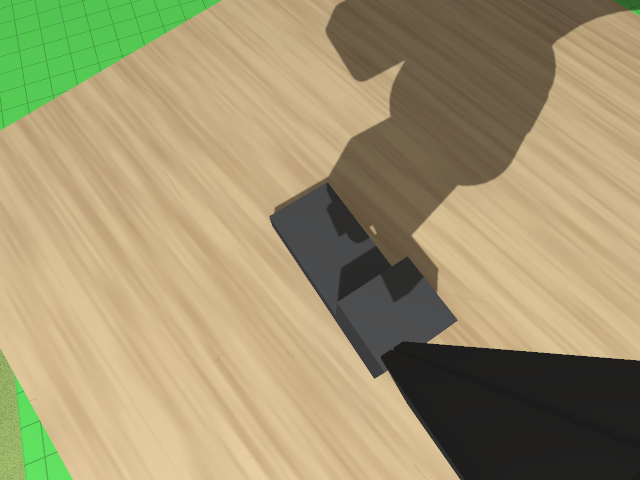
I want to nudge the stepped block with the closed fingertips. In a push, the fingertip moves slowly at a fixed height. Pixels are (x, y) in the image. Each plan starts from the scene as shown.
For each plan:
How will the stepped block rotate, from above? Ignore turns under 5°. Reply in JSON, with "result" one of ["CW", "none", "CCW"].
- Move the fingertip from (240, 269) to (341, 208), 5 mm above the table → {"result": "CW"}
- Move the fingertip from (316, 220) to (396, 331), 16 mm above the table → {"result": "none"}
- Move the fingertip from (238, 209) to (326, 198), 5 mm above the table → {"result": "CW"}
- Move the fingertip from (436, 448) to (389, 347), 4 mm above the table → {"result": "none"}
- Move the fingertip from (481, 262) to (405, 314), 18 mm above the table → {"result": "CW"}
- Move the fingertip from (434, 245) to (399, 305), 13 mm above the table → {"result": "CW"}
